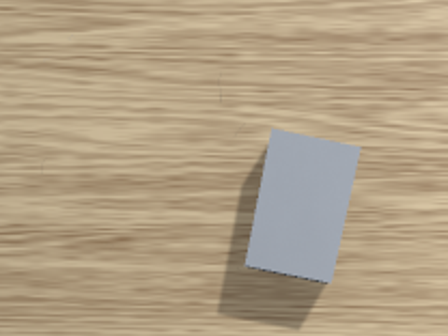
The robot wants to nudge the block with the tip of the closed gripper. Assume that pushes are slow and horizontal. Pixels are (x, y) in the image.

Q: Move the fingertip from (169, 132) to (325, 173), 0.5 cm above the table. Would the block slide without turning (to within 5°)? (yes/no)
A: no
